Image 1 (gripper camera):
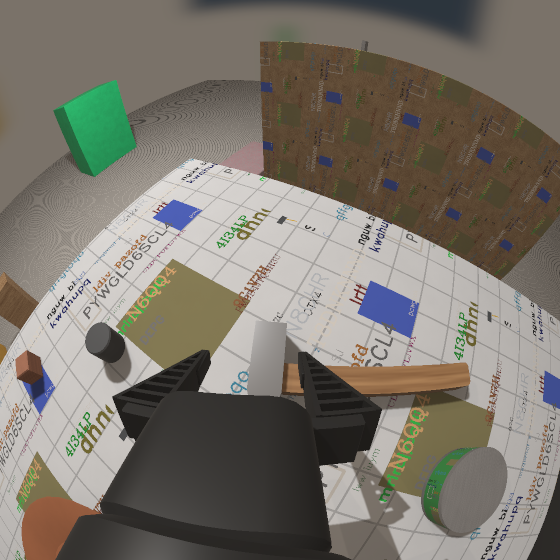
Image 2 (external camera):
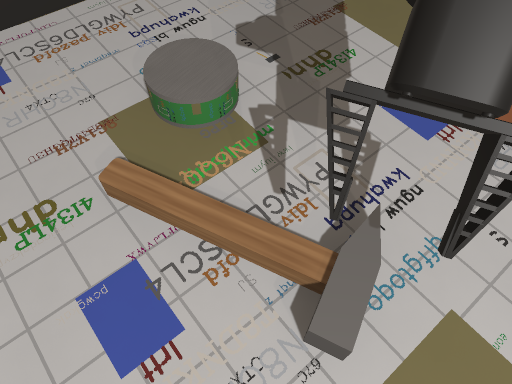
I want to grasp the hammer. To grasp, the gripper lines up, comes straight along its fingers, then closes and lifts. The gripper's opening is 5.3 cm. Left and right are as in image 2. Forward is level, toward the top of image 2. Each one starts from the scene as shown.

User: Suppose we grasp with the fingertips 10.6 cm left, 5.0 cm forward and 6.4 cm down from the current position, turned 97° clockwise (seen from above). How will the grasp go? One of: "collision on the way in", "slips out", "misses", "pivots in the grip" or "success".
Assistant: pivots in the grip

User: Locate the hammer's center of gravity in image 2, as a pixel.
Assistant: (332, 278)

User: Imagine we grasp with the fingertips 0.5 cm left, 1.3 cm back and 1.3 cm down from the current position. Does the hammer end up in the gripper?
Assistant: No.

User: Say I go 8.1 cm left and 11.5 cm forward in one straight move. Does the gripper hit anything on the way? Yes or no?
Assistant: No

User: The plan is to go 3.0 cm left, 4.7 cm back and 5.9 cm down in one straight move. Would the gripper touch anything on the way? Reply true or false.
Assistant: false
